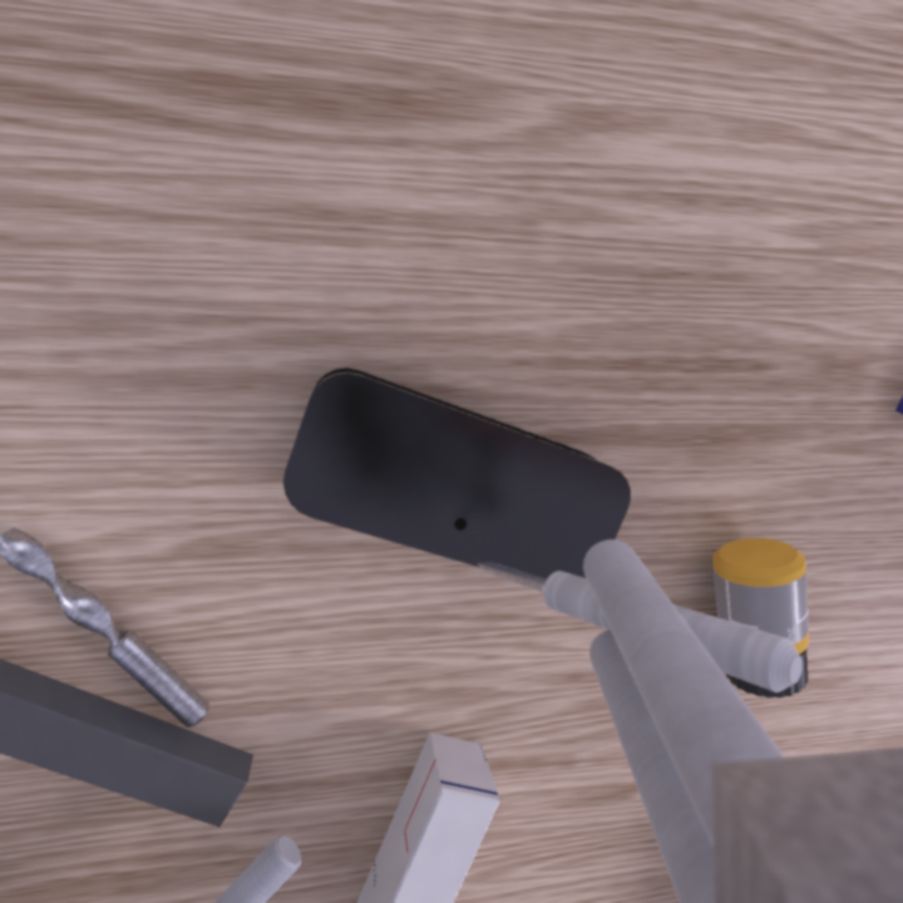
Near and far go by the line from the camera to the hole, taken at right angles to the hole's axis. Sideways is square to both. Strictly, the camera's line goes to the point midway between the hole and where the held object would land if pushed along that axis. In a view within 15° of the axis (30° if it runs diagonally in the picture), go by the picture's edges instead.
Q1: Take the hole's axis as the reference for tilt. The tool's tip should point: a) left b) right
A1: b

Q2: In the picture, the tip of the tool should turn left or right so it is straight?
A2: right

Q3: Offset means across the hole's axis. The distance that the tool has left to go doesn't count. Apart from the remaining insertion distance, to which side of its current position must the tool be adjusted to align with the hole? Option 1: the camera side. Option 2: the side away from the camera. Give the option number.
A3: 1

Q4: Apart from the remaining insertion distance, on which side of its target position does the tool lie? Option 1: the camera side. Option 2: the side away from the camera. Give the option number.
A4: 2
